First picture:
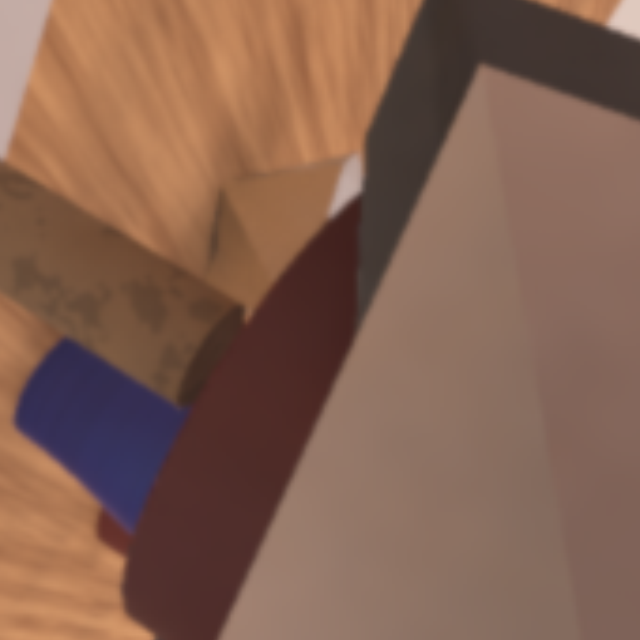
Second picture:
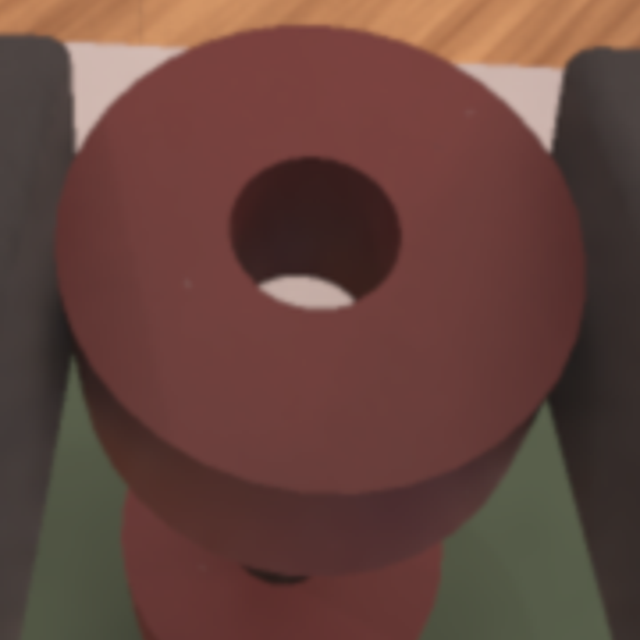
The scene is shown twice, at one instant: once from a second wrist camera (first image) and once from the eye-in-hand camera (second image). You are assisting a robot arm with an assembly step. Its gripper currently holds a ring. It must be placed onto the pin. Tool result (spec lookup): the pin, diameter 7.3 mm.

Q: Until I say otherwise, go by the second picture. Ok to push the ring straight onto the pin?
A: Yes. It's lined up and straight, so slide it straight on.
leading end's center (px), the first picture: (272, 398)
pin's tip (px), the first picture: (212, 356)
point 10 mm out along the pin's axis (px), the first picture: (353, 443)
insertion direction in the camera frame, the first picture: [-0.83, -0.49, 0.28]
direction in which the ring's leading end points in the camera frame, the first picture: [-0.82, -0.49, 0.28]
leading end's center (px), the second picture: (300, 343)
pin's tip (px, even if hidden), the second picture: (298, 363)
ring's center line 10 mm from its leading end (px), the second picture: (309, 274)
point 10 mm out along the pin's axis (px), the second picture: (305, 299)
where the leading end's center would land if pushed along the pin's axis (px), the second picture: (297, 371)
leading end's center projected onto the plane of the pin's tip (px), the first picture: (208, 358)
